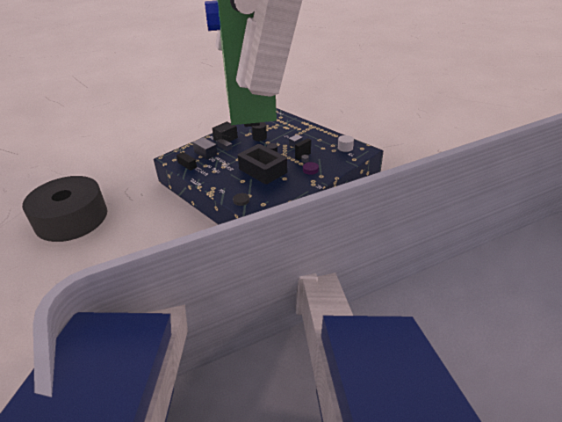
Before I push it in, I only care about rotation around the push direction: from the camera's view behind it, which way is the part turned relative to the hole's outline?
Clockwise
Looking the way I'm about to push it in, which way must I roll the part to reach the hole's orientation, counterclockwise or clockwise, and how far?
Counterclockwise, 35°.
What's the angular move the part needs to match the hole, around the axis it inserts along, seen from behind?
35 degrees counterclockwise
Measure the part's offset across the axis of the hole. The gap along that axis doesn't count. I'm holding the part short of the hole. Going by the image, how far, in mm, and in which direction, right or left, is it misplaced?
3.6 mm, left
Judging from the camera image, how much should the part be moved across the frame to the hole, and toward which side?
3.6 mm toward the right
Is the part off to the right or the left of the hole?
It's off to the left.
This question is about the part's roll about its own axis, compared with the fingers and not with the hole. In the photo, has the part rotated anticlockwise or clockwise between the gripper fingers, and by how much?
It has rotated 8° clockwise between the fingers.
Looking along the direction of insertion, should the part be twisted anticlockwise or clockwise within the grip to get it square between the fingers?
anticlockwise
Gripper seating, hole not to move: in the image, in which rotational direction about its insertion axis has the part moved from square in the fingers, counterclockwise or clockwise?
Clockwise
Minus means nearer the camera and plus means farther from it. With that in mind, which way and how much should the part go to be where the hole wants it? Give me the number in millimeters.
+3.0 mm
